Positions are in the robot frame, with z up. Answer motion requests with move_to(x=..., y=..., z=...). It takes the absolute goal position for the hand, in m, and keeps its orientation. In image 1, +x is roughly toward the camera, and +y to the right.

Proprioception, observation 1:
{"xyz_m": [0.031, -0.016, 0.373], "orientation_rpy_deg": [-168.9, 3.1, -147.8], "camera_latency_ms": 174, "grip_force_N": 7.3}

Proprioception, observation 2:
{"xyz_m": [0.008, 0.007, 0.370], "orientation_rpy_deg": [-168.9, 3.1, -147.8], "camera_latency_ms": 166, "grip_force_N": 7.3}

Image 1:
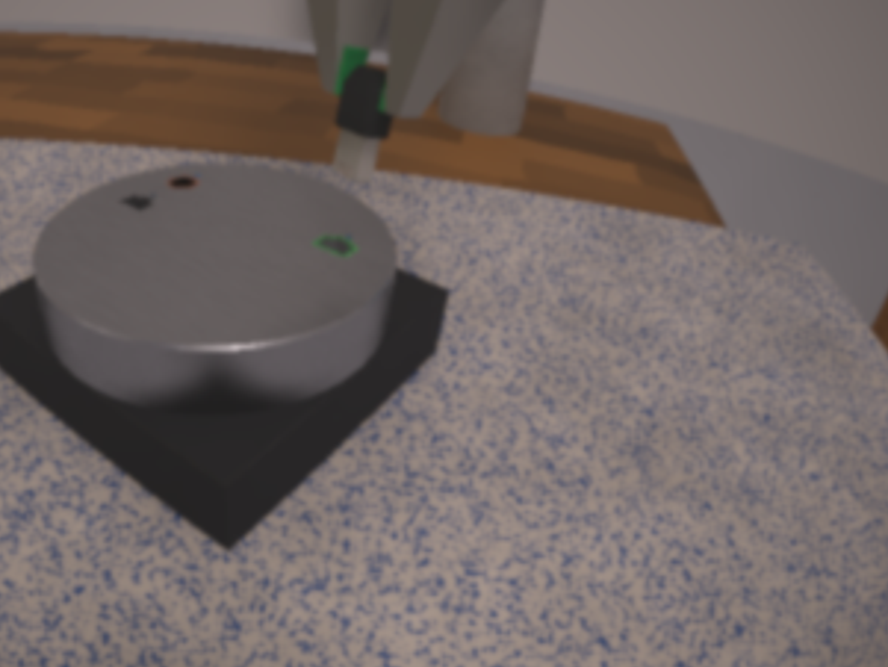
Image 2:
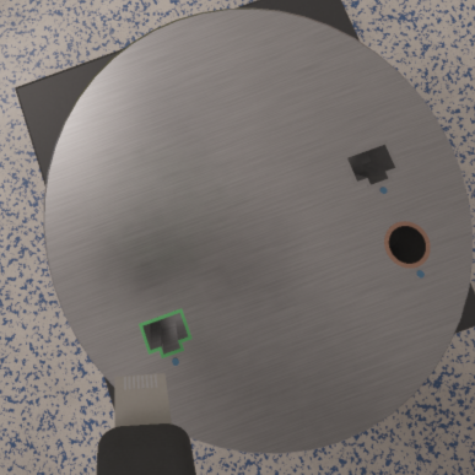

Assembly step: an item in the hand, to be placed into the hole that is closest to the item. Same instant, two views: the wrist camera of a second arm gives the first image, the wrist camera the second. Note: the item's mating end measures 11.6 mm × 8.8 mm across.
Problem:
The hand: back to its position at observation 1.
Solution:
move_to(x=0.031, y=-0.016, z=0.373)
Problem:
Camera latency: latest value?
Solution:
166 ms
